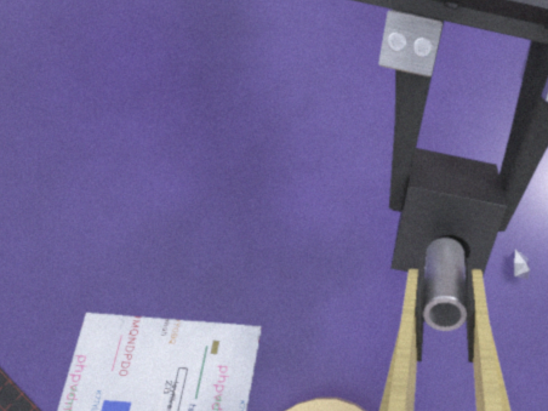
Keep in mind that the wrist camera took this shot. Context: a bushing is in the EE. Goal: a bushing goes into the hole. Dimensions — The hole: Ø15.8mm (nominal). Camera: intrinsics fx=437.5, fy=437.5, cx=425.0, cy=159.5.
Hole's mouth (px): [449, 251]
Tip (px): [444, 253]
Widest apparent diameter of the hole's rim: 41 px
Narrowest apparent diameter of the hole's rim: 33 px
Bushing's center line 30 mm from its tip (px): [445, 314]
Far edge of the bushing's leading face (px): [445, 269]
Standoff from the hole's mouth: 8.7 mm
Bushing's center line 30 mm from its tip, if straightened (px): [444, 315]
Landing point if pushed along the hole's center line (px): [444, 239]
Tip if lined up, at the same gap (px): [450, 266]
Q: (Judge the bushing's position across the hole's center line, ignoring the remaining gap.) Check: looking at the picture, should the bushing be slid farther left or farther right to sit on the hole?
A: Farther right
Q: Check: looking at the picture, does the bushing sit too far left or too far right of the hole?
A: Too far left
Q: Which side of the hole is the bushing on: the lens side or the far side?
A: the lens side
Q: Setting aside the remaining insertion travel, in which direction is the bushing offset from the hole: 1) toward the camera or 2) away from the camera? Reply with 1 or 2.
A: 1
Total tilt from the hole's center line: 1 degree
